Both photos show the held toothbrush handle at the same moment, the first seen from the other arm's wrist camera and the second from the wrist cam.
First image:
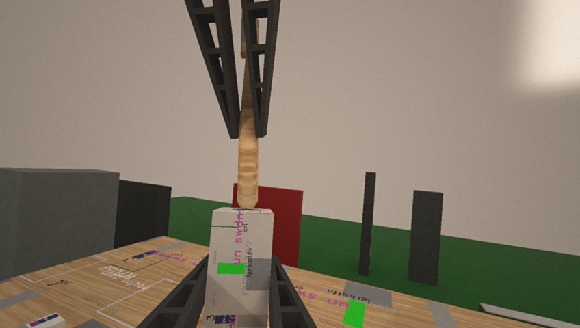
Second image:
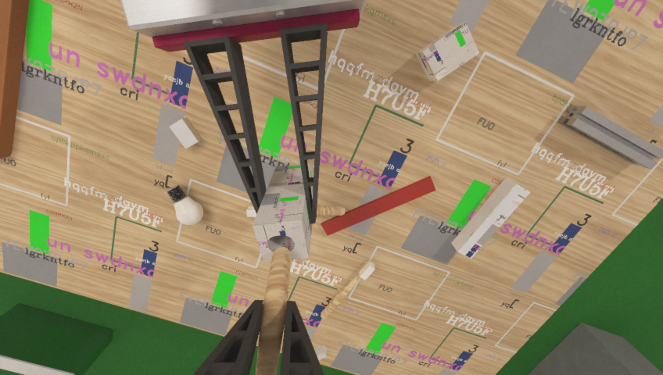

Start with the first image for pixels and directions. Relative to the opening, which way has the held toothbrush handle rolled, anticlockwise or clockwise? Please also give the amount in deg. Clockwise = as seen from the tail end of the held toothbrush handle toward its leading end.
Anticlockwise, 0.4°

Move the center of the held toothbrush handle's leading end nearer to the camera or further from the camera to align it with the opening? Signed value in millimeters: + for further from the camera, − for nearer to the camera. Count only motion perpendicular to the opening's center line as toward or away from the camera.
-4

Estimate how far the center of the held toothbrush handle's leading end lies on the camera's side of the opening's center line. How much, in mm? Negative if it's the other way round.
-4

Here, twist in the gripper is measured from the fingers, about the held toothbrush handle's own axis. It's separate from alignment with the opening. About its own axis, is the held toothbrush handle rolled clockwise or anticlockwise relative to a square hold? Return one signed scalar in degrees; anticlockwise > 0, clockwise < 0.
14.4

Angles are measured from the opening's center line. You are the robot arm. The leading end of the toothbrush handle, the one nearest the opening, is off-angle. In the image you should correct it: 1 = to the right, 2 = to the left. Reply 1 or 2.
2

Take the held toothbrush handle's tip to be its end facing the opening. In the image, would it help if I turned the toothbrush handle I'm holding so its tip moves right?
No
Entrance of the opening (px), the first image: [246, 209]
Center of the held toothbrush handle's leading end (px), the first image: [247, 208]
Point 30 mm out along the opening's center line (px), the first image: [250, 156]
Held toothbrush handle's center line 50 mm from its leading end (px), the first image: [248, 123]
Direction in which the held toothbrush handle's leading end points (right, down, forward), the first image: [0.01, 0.99, -0.13]
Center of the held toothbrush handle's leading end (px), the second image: [282, 250]
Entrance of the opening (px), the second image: [281, 244]
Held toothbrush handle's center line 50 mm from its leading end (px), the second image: [272, 324]
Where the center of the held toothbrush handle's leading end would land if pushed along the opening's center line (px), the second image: [282, 249]
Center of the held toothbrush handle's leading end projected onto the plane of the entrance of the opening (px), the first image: [247, 209]
